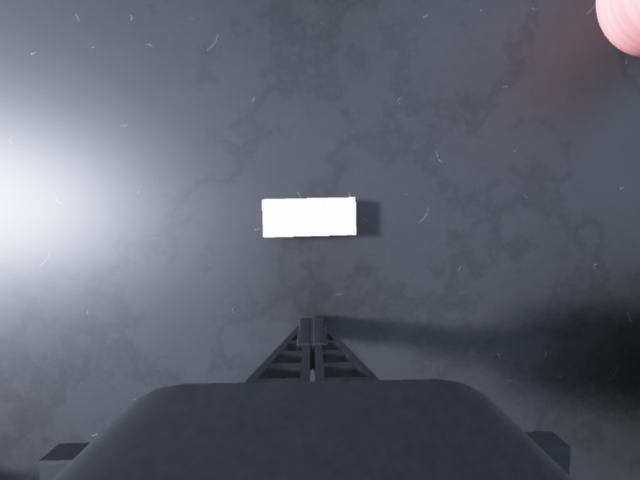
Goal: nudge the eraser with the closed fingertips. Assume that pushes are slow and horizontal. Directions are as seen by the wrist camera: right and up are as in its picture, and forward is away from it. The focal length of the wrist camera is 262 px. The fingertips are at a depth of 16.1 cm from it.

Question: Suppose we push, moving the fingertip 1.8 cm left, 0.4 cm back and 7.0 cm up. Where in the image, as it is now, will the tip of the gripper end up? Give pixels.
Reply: [282, 213]

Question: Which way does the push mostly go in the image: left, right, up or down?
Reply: up

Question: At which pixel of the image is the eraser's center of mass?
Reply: [309, 217]

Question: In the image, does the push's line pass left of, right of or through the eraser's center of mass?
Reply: Left of it

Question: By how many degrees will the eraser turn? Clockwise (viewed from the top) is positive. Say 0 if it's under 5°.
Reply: 36

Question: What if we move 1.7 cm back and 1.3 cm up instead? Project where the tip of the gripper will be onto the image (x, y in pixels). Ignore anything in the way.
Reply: [311, 314]

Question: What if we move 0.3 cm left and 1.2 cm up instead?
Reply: [307, 308]

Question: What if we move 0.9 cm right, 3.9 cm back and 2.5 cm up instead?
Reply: [329, 302]

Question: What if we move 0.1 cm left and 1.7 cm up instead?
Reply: [310, 301]
